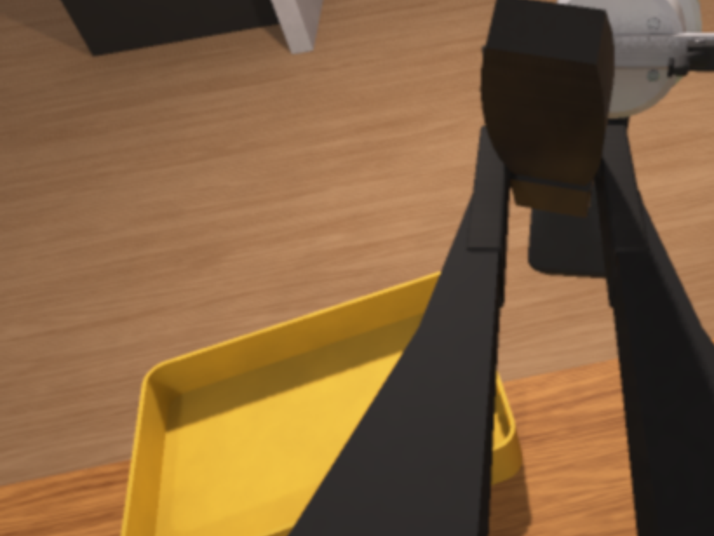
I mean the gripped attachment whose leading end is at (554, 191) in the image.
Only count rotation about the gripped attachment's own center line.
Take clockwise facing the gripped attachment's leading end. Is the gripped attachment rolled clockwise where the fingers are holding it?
no
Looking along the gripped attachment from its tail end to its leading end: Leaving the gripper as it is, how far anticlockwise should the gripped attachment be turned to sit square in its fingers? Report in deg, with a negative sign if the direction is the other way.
10.5
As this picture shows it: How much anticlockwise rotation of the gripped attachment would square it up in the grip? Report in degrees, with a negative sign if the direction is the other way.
10.5
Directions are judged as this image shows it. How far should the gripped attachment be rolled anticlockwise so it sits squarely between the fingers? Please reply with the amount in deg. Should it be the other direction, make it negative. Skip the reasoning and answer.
10.5
